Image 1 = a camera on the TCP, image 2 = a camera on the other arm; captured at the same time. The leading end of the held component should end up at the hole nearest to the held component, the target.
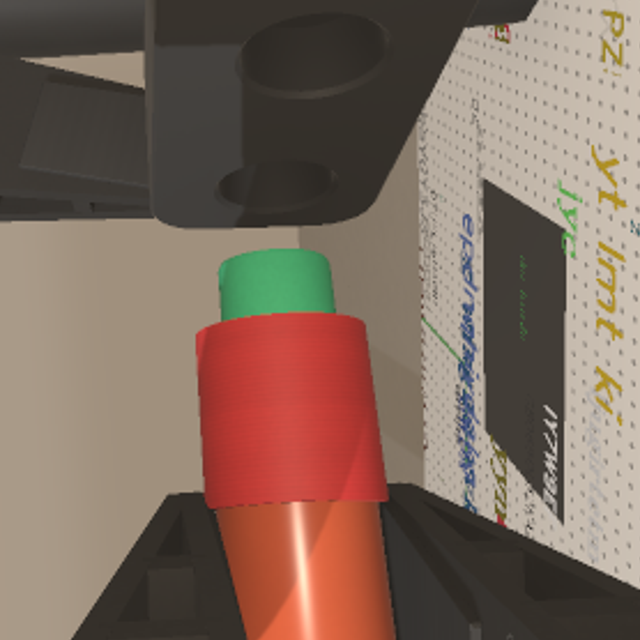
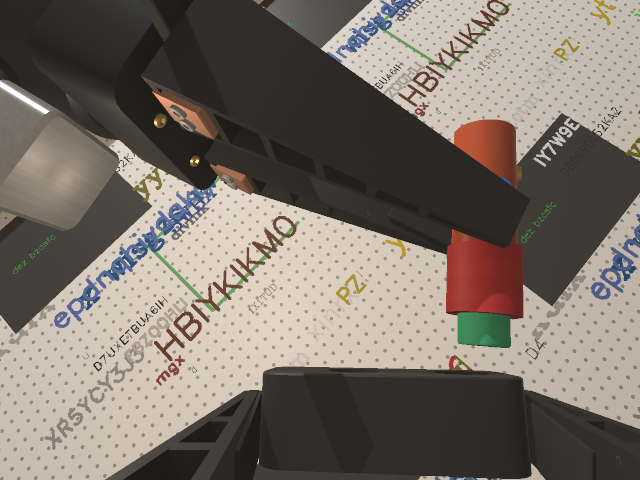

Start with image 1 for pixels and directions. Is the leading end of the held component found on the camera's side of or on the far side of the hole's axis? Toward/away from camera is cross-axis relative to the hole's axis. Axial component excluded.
Far side
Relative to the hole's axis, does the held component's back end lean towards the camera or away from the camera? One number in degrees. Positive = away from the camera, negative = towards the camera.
4.3
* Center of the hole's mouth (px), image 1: (276, 188)
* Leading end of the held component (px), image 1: (273, 264)
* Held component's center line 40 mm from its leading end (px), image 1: (301, 564)
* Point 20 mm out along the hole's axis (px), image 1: (291, 323)
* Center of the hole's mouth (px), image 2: (461, 372)
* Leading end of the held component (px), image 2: (483, 345)
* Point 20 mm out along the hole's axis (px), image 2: (457, 311)
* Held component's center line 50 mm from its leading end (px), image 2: (483, 202)
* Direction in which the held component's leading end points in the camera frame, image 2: [-0.09, 0.97, -0.23]
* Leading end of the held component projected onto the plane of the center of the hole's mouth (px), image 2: (485, 373)
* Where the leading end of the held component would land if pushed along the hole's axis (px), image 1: (267, 209)
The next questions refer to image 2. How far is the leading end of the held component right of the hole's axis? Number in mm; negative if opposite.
7.5
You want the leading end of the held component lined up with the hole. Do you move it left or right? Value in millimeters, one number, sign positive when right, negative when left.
-7.5
